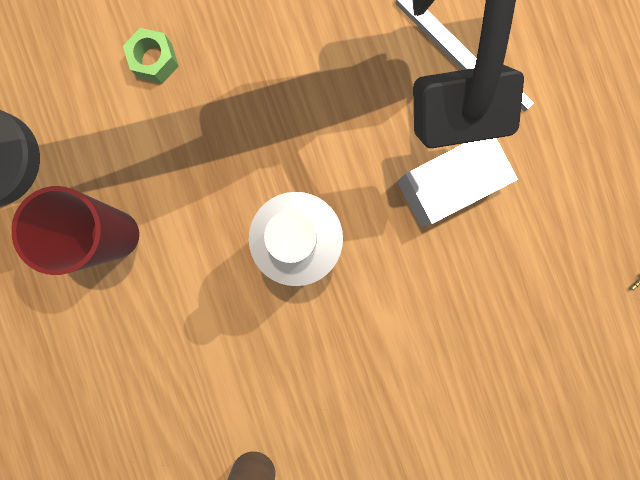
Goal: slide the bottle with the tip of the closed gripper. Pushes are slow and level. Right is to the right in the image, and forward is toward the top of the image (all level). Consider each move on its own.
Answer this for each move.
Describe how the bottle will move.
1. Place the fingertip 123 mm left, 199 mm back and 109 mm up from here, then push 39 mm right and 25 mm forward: It starts to tip over.
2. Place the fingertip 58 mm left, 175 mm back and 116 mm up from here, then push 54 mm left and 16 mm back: It starts to tip over.
